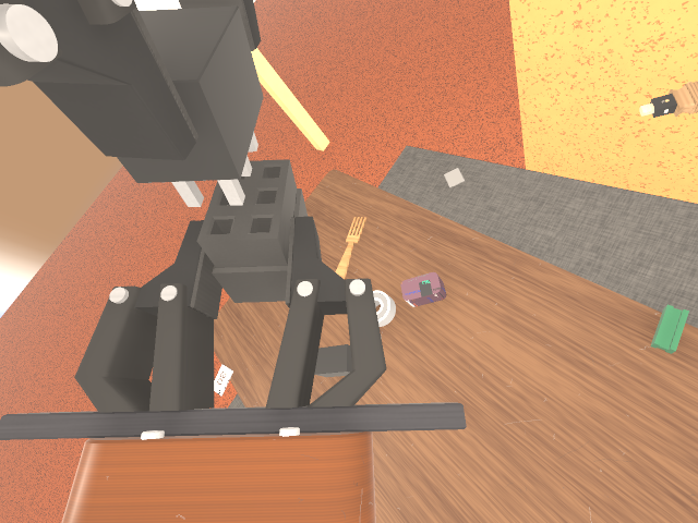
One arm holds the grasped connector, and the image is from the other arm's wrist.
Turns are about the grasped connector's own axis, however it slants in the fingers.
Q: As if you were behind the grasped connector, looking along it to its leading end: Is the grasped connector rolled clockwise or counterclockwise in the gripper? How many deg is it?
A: 7° counterclockwise
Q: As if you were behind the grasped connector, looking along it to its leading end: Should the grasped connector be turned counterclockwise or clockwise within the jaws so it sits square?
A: clockwise
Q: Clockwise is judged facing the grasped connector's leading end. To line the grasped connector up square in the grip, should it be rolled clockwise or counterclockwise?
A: counterclockwise
